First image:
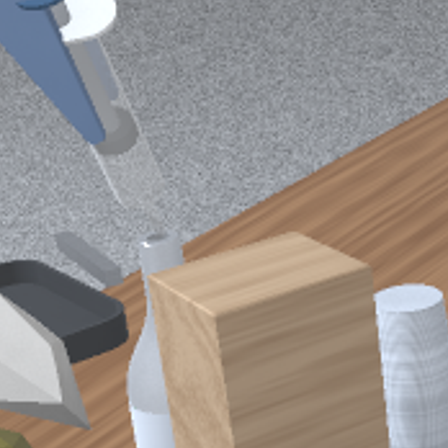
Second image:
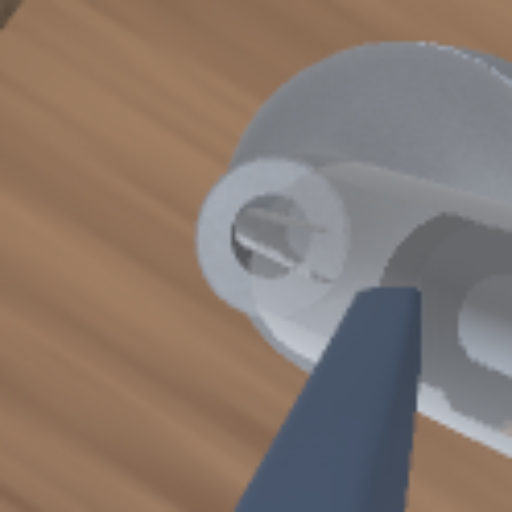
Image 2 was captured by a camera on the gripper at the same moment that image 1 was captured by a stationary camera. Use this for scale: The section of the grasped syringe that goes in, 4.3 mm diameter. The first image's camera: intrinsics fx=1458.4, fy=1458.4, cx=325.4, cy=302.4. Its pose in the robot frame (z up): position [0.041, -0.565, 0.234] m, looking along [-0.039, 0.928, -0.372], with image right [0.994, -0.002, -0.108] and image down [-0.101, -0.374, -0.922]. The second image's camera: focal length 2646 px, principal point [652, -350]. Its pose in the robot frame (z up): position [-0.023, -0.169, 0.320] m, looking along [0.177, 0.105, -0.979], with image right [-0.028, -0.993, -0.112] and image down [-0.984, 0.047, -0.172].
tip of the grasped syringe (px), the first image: [160, 232]
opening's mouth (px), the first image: [158, 236]
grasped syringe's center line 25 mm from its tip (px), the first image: [138, 186]
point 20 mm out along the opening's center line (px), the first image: [149, 179]
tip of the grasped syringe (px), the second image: [252, 227]
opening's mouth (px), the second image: [270, 235]
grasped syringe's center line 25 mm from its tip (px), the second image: [351, 264]
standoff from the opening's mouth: 1.1 mm
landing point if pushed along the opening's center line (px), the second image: [256, 226]
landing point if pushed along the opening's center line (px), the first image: [161, 235]
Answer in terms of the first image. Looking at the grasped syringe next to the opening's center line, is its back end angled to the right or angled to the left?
left
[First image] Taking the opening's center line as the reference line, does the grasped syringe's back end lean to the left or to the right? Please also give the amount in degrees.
11 degrees left
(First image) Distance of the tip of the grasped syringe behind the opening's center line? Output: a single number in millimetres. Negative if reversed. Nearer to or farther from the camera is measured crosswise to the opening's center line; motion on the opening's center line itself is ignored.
1.2
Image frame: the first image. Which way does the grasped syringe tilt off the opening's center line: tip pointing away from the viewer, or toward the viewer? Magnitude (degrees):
32 degrees away
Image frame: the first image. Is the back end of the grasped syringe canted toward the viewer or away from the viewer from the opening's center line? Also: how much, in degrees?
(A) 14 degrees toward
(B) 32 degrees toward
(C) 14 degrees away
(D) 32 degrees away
B
